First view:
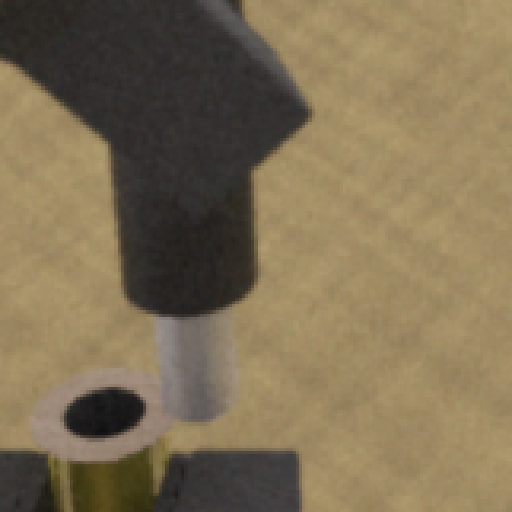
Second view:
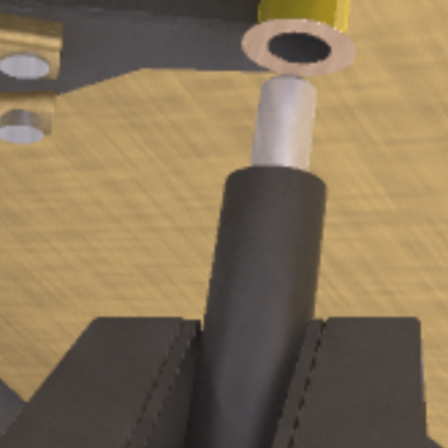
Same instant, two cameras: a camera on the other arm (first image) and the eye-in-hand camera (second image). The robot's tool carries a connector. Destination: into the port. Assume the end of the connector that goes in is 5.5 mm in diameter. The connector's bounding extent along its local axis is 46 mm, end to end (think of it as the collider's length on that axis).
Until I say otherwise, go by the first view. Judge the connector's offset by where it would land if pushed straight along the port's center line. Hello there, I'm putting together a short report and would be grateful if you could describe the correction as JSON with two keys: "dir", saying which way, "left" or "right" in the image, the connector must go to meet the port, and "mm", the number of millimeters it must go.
{"dir": "left", "mm": 6.9}
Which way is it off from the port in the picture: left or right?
Right
